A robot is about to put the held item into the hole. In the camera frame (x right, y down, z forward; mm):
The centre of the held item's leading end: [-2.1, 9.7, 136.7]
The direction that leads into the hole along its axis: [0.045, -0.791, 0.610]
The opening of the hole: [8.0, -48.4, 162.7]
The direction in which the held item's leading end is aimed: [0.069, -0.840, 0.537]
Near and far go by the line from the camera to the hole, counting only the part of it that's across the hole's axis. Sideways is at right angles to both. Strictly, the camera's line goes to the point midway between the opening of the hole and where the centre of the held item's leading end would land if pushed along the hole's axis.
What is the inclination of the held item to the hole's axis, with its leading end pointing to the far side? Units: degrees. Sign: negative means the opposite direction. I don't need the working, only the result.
-5

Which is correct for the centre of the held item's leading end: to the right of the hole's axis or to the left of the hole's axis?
left

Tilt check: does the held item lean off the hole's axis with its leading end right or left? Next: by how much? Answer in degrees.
right, 1°

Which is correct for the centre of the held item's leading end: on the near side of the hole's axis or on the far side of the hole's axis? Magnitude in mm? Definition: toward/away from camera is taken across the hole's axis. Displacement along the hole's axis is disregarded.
far side, 15.0 mm
